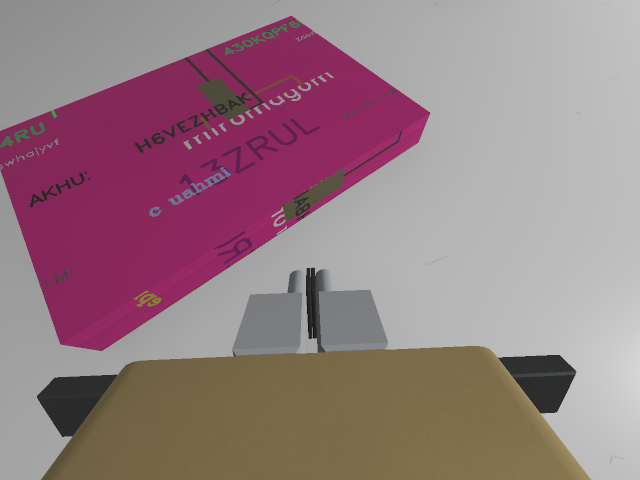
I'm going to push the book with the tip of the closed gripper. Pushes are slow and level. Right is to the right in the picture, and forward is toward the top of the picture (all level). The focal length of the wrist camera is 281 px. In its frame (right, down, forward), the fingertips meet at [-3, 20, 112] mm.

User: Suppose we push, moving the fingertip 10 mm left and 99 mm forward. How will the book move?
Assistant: It slides, and turns counterclockwise by about 25° (seen from above).

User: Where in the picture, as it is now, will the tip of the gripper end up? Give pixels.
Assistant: [295, 119]
